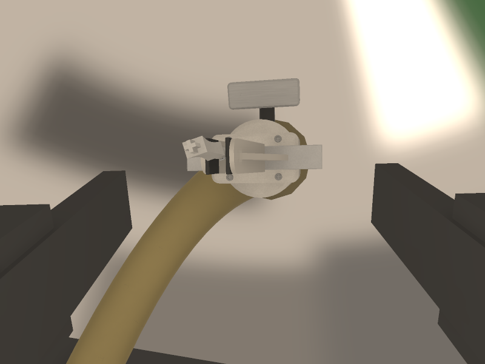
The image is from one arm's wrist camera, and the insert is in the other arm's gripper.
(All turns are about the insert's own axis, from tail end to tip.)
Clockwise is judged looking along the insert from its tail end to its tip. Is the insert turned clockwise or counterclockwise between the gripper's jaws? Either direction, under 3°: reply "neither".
clockwise
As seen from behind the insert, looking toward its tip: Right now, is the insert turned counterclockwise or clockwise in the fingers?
clockwise
